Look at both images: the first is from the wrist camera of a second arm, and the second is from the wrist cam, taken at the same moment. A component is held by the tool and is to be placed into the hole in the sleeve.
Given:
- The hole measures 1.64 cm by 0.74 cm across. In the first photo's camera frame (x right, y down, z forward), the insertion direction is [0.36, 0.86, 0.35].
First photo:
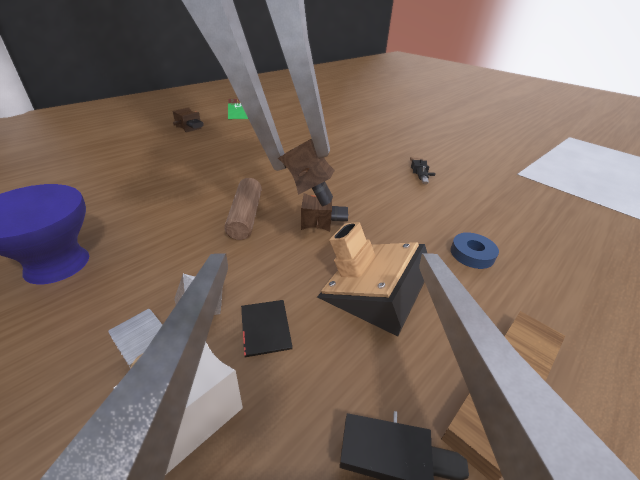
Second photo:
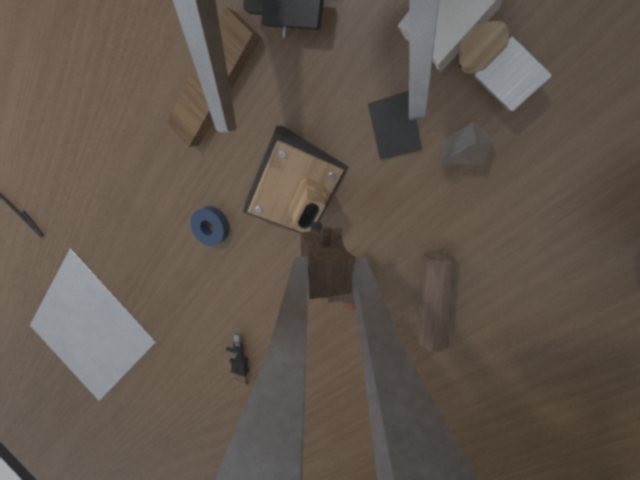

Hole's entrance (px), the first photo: (344, 230)
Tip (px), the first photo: (327, 201)
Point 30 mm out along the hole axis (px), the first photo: (327, 184)
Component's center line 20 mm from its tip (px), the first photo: (310, 170)
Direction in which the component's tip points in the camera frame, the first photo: [0.47, 0.84, 0.26]
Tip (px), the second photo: (315, 233)
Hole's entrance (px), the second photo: (308, 216)
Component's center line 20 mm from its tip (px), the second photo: (324, 257)
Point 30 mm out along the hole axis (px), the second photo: (311, 246)
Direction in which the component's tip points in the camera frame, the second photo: [-0.21, -0.58, 0.79]
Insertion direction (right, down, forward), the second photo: [-0.08, -0.54, 0.84]
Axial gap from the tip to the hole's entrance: 21 mm
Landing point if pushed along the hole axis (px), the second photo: (313, 213)
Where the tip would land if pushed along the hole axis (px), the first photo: (340, 233)
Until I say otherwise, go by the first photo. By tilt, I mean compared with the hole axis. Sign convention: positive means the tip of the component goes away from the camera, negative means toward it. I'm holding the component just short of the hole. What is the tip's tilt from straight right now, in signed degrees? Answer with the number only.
-5.0
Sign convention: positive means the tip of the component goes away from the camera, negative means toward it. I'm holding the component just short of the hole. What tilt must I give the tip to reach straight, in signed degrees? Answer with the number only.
5.0
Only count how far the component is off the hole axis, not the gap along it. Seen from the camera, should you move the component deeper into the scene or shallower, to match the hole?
Deeper
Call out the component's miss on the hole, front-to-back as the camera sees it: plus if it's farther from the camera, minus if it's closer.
-1 mm
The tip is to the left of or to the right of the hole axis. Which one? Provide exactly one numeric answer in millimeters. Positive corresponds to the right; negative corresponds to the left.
-3
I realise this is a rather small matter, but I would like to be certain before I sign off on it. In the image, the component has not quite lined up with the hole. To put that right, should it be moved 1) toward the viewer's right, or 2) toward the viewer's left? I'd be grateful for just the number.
1
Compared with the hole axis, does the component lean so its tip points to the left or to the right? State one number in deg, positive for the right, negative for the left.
6.9
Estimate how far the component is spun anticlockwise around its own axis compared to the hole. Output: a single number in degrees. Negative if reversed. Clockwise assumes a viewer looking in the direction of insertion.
25.5
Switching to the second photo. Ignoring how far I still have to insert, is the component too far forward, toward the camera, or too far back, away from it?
It's too far forward.
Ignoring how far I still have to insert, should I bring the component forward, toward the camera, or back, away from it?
I should bring it back.
